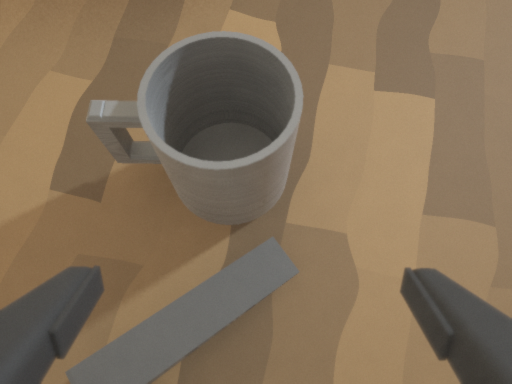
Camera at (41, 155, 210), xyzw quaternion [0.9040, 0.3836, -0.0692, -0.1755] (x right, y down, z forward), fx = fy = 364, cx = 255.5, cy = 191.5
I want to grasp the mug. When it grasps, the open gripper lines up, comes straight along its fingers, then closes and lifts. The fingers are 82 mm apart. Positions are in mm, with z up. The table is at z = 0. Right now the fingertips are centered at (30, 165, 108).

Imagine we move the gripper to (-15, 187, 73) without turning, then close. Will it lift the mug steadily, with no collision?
No
